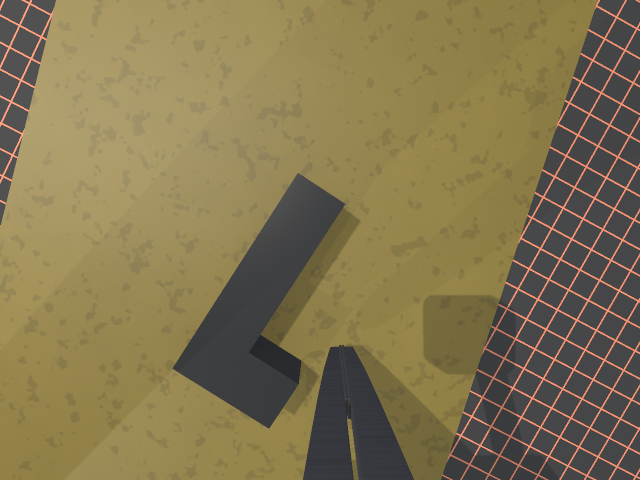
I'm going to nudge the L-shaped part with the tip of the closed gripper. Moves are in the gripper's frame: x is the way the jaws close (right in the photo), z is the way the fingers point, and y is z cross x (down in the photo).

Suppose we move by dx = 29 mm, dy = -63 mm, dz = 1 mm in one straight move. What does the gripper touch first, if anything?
Nothing

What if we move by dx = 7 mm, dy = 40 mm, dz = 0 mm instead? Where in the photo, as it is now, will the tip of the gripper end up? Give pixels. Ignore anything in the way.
[354, 420]
